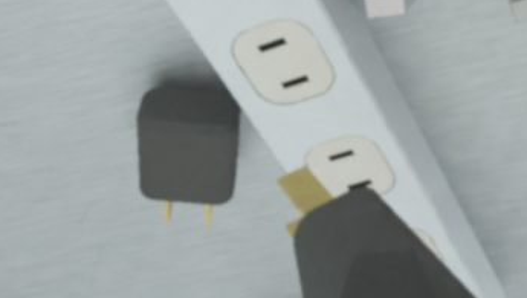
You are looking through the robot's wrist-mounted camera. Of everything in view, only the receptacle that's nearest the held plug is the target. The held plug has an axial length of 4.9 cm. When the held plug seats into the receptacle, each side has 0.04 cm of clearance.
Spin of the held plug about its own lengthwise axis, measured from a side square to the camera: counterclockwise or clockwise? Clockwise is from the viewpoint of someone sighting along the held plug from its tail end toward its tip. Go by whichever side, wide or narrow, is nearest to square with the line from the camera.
Clockwise

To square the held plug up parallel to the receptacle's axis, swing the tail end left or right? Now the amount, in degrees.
Left, 31 degrees

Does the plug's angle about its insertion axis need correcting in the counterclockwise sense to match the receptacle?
Yes.

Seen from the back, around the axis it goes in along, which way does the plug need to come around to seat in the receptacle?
Counterclockwise

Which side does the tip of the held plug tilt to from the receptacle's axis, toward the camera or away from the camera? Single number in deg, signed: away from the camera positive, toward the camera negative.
+10

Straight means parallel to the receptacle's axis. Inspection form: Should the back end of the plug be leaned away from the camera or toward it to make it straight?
The back end should be leaned 10° away from the camera.

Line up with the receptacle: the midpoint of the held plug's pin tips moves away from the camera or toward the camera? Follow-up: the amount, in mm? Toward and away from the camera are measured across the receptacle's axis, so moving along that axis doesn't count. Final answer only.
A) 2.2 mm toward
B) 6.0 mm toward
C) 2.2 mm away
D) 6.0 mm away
C

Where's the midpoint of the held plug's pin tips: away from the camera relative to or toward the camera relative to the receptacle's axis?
Toward

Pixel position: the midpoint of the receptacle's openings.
(283, 63)

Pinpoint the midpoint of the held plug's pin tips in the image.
(294, 197)

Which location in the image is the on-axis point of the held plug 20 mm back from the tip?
(349, 263)

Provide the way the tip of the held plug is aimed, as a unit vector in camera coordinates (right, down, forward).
[-0.52, -0.43, 0.74]

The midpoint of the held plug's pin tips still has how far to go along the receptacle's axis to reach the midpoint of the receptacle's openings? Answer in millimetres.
42.3 mm

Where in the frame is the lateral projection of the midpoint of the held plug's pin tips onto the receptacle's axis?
(271, 203)

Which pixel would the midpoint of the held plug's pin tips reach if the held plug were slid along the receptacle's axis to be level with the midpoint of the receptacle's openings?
(302, 58)

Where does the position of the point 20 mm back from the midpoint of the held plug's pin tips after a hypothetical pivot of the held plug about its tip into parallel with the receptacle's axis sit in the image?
(289, 286)
